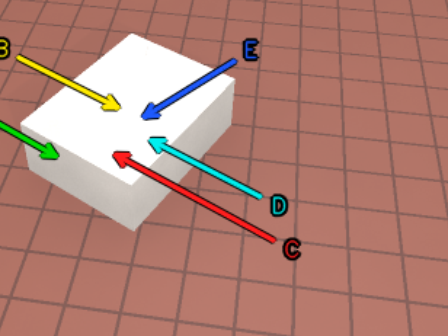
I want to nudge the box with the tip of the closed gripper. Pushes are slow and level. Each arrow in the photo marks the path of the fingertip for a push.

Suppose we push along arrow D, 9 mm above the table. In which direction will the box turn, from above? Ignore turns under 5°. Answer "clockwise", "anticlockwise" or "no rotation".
no rotation
